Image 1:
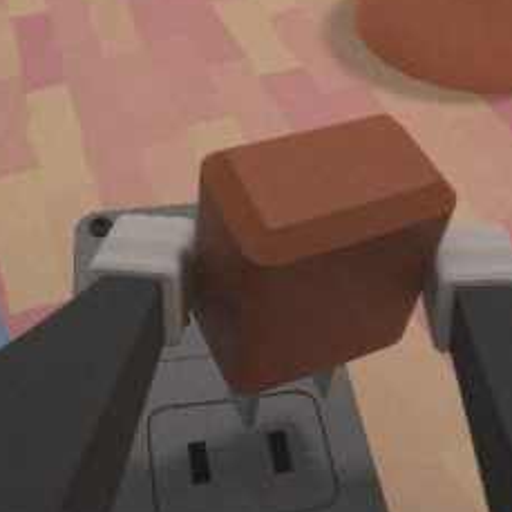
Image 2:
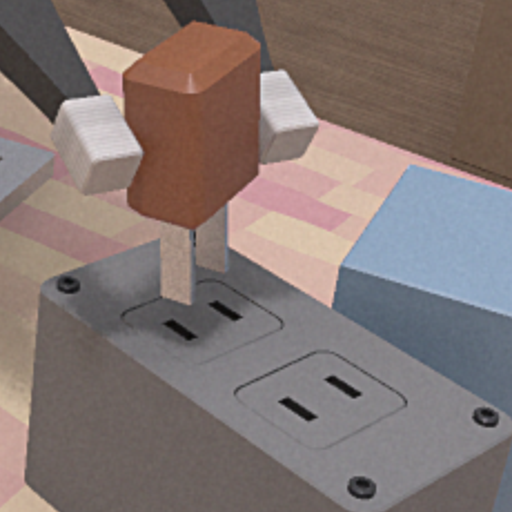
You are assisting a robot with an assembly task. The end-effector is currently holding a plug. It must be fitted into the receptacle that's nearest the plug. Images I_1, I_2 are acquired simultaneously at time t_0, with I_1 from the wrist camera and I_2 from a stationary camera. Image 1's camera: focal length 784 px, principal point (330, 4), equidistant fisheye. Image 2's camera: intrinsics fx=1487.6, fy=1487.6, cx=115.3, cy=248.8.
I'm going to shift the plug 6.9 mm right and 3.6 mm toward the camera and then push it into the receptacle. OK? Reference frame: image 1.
Not yet. That move goes the wrong way. Swing the plug's tail end 7 degrees left and 3 degrees away from the camera, pivoting on its leading end. Roll it 15 degrees clockwise, as seen from its tail end. Shift the plug 6.9 mm left and 3.6 mm toward the camera. Then push it straight in.
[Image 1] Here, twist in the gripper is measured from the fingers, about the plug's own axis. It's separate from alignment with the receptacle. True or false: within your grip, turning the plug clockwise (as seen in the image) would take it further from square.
False
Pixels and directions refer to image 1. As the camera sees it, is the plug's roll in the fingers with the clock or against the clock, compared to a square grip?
against the clock
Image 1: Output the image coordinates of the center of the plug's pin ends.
(280, 396)
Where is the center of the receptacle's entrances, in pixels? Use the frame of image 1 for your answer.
(239, 457)
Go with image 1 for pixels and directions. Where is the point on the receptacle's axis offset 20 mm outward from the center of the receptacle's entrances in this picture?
(230, 394)
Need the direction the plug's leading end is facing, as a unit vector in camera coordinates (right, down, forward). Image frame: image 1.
[-0.16, 0.83, 0.53]
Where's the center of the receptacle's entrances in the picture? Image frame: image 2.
(202, 320)
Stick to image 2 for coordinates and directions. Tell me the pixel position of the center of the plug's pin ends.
(195, 284)
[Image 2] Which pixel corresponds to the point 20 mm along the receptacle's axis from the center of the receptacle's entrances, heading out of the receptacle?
(215, 233)
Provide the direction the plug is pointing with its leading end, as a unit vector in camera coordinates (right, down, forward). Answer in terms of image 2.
[0.04, 0.85, 0.52]
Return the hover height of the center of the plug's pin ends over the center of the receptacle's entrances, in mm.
12.3
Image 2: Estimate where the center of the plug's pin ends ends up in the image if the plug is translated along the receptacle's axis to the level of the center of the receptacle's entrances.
(187, 338)
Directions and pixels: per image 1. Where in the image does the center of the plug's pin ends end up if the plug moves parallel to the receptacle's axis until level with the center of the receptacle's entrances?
(281, 435)
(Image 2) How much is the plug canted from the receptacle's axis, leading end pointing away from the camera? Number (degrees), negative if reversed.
+3
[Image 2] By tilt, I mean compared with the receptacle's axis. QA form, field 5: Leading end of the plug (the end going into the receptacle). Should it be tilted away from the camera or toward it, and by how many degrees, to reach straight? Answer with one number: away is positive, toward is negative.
-3°
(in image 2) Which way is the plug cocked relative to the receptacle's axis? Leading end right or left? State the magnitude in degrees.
7 degrees right
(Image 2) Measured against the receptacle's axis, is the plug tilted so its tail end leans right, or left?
left
